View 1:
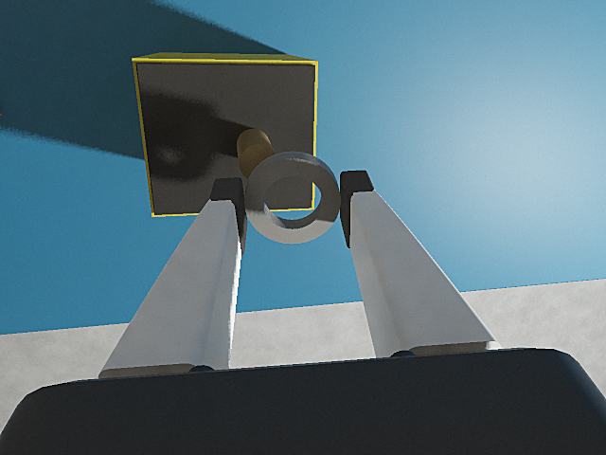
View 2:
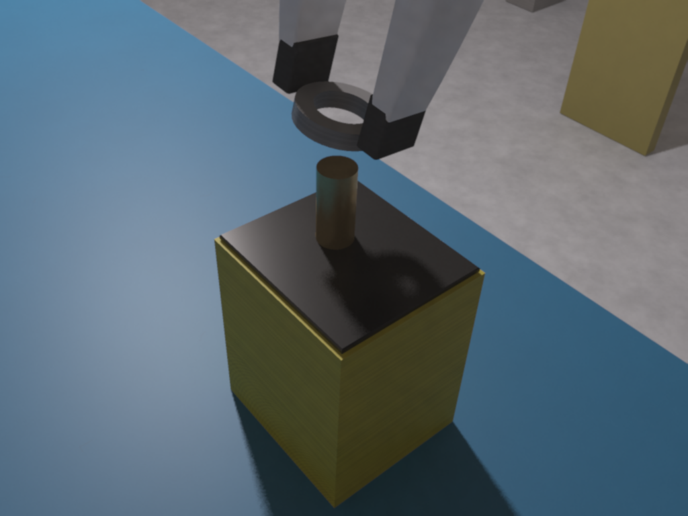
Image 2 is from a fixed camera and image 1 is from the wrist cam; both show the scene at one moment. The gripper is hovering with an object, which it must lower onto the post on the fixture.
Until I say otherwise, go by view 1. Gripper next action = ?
Tilt the object's back end 9° to the right and 6° nearer to the camera, pivoting on its leading end. Shift the object 8 mm to the left and 14 mm nearer to the camera. Then push it straight on.
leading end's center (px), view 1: [292, 194]
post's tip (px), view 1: [258, 163]
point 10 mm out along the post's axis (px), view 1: [260, 170]
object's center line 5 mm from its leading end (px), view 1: [292, 200]
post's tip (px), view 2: [337, 167]
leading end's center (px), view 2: [339, 123]
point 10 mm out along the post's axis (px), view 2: [338, 142]
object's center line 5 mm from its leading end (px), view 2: [342, 111]
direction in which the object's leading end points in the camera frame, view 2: [-0.22, 0.74, 0.64]
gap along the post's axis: 8 mm
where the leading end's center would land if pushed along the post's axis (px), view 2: [338, 142]
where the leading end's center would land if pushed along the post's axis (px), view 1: [289, 188]

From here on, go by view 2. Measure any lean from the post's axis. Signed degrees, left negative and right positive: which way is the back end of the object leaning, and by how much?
+11°

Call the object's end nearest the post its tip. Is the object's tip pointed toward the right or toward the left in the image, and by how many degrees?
Toward the left, 11°
